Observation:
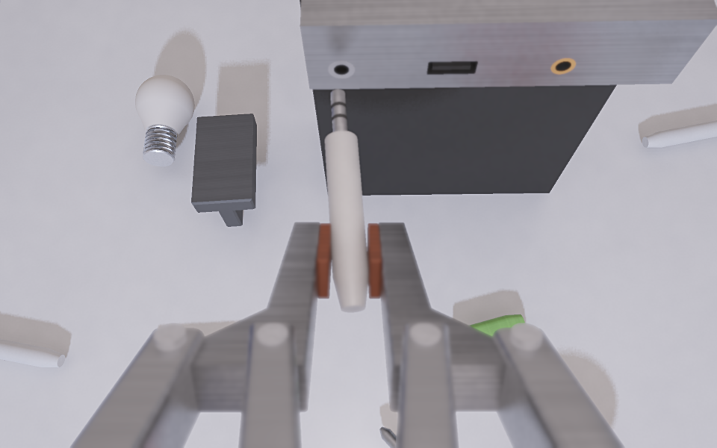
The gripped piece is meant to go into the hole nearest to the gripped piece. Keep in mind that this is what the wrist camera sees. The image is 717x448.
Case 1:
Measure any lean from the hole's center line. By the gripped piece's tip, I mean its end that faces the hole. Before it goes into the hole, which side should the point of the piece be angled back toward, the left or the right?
It should be angled back toward the right.
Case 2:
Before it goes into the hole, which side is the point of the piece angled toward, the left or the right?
It's angled toward the left.
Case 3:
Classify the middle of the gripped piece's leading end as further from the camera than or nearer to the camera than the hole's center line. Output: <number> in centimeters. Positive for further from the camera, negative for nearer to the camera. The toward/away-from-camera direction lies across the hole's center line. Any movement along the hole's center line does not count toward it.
0.0
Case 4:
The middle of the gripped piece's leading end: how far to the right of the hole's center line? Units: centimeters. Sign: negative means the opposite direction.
-0.1
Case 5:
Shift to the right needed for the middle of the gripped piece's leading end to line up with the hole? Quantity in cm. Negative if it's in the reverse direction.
0.1
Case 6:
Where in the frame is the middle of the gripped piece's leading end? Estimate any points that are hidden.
(337, 92)
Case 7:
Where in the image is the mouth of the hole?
(341, 69)
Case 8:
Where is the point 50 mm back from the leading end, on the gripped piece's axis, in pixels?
(351, 285)
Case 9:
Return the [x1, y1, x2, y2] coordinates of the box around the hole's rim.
[333, 64, 349, 74]
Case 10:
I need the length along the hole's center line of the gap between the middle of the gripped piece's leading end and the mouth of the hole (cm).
0.7 cm
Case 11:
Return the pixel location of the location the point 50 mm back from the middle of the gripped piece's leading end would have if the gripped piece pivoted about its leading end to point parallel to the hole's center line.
(335, 286)
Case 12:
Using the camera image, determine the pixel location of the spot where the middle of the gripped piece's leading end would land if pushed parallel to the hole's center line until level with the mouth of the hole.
(337, 69)
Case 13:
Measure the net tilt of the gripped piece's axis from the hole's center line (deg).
4 degrees
